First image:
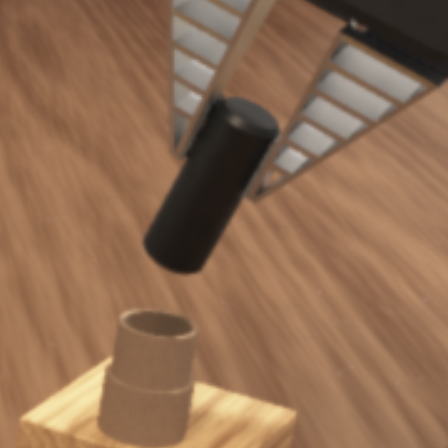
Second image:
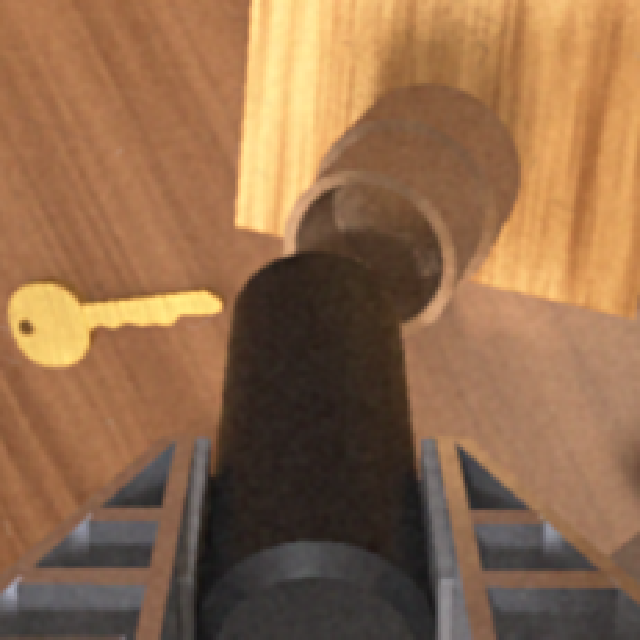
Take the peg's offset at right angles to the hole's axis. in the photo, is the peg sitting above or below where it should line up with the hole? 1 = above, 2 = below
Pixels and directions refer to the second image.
1
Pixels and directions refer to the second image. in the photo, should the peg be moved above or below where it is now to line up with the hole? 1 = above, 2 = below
2
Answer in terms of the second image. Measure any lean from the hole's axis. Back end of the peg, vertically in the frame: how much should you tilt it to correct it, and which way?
4°, up
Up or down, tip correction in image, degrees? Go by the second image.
Down 4°
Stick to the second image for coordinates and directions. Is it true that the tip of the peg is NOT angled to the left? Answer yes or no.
no
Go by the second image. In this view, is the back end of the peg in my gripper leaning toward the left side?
No
